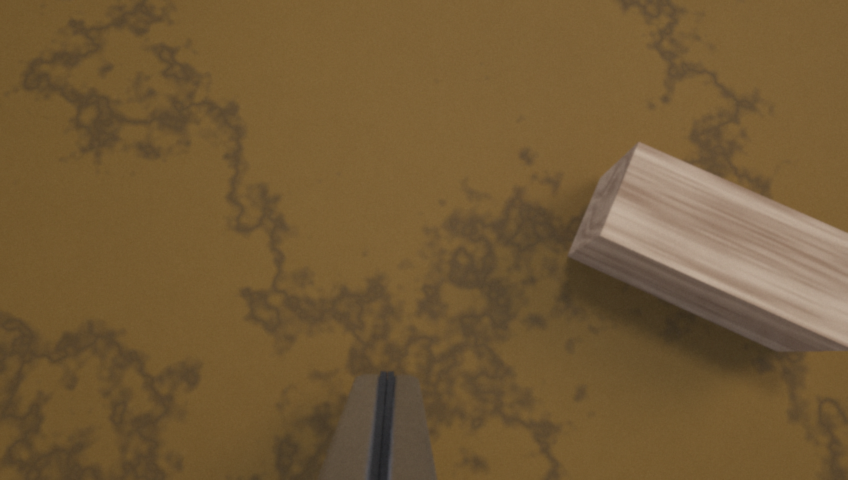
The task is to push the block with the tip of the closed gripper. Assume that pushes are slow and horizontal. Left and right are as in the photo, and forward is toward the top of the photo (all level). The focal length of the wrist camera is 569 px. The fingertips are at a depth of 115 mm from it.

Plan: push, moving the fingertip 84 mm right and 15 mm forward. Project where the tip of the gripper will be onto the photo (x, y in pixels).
[785, 313]

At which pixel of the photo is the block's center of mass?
[712, 253]

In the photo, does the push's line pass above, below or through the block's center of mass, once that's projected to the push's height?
Below it

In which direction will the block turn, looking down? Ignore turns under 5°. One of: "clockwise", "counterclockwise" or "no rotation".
counterclockwise
